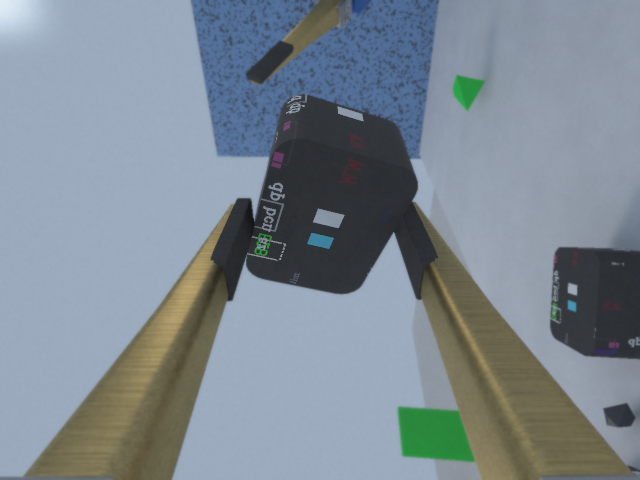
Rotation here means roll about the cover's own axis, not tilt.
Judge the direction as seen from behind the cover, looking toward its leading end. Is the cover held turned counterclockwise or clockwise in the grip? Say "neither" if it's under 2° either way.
Clockwise
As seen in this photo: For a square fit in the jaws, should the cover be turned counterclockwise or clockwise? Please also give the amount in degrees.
Counterclockwise, 18°
